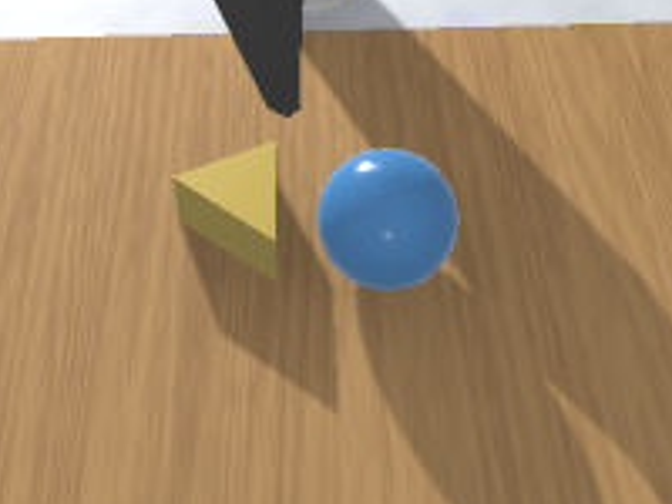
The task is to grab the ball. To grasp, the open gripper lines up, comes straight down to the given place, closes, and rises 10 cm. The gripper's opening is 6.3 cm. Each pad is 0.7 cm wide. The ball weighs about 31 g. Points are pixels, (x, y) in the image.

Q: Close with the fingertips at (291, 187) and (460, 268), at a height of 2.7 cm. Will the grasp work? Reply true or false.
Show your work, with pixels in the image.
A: Way in: clear.
The fingers overlap it by 1.8 cm from their tips.
Width at the pads: 4.3 cm
Once gripped, the pads press on it about 15° from head-on.
Weight: about 31 g
Center of mass: (387, 218), 0.9 cm horizontally from the middle of where it's gripped
The pads can hold that.
Answer: true
